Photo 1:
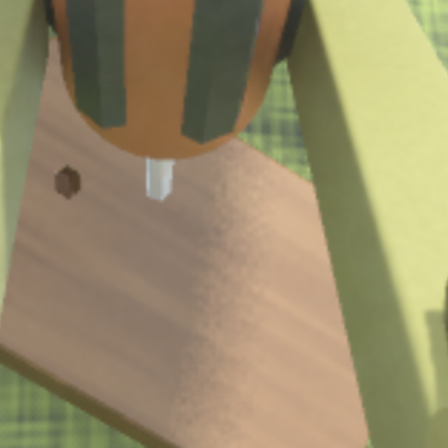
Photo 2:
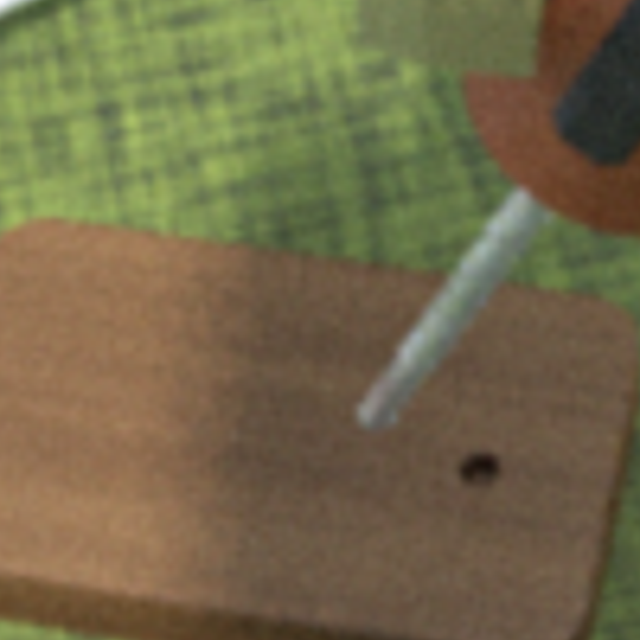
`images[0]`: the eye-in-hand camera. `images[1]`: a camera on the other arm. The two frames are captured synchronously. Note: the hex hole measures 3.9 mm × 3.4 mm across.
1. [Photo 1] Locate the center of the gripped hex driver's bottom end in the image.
(158, 188)

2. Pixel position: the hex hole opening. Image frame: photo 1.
(68, 182)

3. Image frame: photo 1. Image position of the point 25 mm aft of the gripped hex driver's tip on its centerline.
(162, 121)

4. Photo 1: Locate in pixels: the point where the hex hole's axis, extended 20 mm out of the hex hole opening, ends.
(131, 160)

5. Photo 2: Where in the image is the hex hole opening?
(480, 469)

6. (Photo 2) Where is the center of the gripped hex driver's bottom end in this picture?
(374, 416)

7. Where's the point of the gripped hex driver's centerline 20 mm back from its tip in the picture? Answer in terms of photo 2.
(463, 296)

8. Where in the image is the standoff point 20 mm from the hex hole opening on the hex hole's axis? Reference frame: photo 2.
(467, 338)

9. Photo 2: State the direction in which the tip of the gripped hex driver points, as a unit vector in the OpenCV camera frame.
[-0.39, 0.46, 0.80]

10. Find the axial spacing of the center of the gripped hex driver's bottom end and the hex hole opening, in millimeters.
9.7 mm

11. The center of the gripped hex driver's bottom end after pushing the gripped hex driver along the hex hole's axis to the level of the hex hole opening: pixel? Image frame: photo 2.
(385, 476)

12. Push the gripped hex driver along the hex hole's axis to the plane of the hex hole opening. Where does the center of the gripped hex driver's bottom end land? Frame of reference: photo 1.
(126, 197)

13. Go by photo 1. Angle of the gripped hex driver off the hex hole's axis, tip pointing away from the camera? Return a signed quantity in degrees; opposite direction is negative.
20

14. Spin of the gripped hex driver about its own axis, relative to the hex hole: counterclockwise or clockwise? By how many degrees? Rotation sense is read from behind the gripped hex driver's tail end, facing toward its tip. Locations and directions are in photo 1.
Hard to tell from this view: somewhere between 5 degrees clockwise and 24 degrees counterclockwise. I'd look again from closer, or from another side.

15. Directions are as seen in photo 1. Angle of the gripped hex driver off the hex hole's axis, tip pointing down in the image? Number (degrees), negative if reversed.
15

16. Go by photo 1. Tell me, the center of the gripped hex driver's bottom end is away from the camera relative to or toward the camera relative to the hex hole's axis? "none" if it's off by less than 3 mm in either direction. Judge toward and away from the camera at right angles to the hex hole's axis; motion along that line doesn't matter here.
Away

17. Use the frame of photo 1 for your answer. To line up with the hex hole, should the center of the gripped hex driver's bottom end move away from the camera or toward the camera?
Toward
